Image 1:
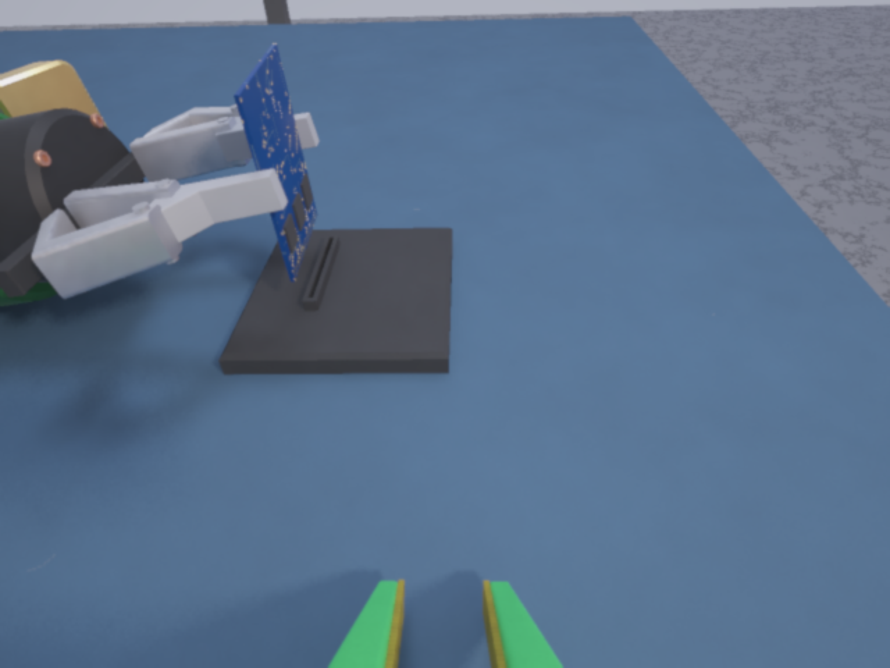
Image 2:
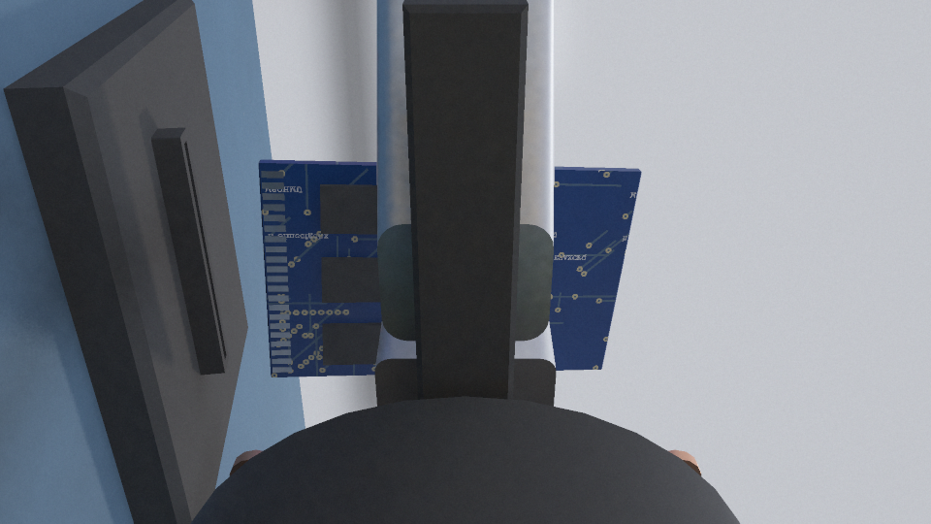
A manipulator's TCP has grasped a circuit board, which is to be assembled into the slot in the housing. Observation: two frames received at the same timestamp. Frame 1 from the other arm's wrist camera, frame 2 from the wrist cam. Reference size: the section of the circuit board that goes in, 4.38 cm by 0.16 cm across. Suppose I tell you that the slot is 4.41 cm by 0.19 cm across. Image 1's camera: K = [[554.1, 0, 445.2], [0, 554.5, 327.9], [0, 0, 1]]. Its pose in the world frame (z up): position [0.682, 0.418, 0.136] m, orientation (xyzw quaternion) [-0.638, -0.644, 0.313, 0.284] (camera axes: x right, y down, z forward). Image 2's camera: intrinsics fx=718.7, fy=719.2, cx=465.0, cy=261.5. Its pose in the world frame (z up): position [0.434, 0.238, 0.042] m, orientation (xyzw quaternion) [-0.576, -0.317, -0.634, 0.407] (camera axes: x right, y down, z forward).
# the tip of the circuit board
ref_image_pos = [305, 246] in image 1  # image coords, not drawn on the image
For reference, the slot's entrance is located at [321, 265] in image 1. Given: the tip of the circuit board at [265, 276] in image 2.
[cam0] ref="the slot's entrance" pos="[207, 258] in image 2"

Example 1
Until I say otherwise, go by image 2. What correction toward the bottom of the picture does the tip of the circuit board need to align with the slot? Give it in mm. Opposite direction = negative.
-4
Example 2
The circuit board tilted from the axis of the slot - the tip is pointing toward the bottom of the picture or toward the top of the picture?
Up
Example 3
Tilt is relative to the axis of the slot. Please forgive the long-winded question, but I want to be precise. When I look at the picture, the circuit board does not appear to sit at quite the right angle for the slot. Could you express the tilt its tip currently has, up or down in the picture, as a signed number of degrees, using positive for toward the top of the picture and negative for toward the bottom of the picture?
+4.0°
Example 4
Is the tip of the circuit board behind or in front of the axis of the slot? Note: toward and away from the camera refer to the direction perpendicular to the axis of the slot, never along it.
In front
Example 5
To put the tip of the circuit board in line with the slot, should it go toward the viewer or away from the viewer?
Away
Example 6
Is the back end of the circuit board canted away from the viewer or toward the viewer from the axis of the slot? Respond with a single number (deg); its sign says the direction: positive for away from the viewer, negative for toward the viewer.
+1.6
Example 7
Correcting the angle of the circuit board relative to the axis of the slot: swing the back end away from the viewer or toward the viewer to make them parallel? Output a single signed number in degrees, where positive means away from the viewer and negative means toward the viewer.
-1.6
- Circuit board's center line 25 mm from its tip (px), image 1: [289, 189]
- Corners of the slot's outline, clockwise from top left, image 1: [329, 237], [333, 237], [312, 298], [307, 298]
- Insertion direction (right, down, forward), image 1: [0.03, 0.77, 0.64]
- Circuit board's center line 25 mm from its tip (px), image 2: [404, 276]
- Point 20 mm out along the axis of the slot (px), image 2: [318, 251]
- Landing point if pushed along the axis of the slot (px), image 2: [205, 280]
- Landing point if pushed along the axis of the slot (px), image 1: [310, 268]
